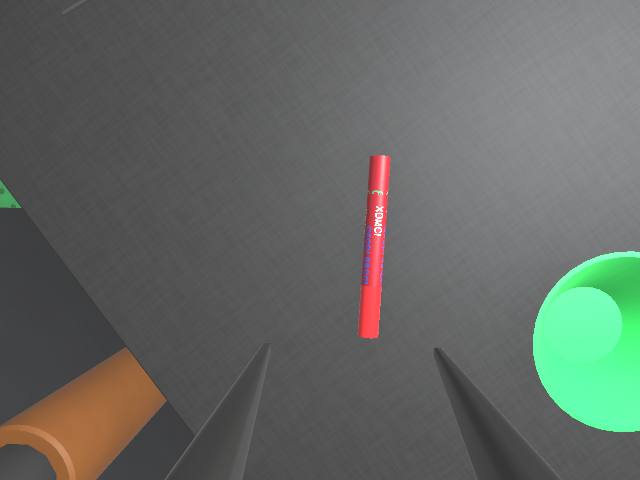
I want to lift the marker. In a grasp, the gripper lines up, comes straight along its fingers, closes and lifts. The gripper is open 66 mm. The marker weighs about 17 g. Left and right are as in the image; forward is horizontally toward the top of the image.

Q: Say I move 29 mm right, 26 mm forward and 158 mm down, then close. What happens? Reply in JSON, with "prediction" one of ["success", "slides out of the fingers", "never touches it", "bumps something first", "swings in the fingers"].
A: {"prediction": "success"}

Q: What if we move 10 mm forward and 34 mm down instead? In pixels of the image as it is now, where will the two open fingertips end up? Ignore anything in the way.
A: (280, 304) and (416, 308)

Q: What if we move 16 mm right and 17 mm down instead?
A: (311, 335) and (459, 339)

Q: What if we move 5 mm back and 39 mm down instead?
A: (281, 332) and (413, 336)

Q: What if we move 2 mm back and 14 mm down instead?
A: (274, 341) and (425, 346)

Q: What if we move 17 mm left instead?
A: (227, 346) and (390, 351)

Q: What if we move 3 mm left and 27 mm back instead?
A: (262, 412) and (424, 417)

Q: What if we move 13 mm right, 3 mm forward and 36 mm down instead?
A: (306, 318) and (441, 322)

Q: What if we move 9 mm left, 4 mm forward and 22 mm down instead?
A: (257, 324) and (401, 328)
